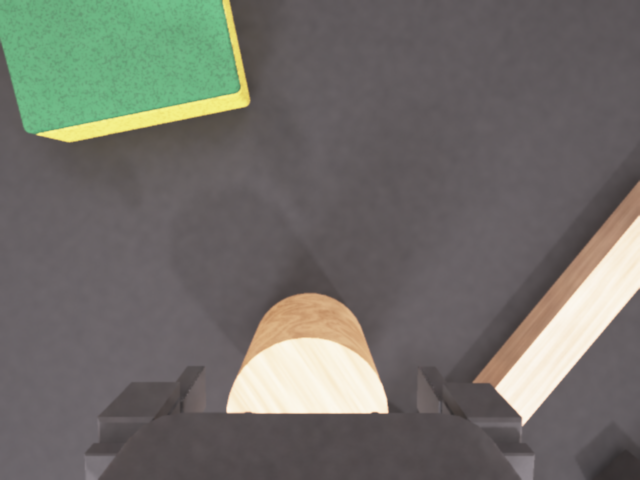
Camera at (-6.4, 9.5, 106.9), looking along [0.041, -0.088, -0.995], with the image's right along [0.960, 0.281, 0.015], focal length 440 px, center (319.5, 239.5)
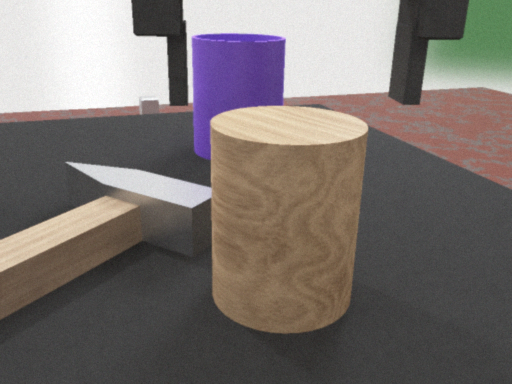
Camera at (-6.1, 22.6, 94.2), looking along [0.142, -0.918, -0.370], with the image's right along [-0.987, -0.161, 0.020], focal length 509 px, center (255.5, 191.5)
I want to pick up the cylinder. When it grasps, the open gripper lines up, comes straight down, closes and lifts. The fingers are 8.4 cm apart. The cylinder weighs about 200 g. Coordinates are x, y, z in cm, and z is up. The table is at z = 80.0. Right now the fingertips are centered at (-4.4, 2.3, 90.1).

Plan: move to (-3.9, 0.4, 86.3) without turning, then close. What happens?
It's held firmly, and lifts cleanly.

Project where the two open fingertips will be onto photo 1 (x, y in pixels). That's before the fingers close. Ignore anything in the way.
(224, 391) and (396, 392)

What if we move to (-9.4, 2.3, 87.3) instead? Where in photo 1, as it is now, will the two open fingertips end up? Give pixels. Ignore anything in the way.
(114, 331) and (300, 332)

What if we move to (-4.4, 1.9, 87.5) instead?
(217, 370) and (401, 371)

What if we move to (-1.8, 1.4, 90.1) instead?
(262, 423) and (471, 423)

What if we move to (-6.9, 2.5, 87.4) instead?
(168, 341) and (352, 342)

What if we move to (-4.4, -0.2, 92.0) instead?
(175, 473) and (409, 472)

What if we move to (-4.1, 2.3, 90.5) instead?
(211, 392) and (427, 393)

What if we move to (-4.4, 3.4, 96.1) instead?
(160, 445) and (484, 445)
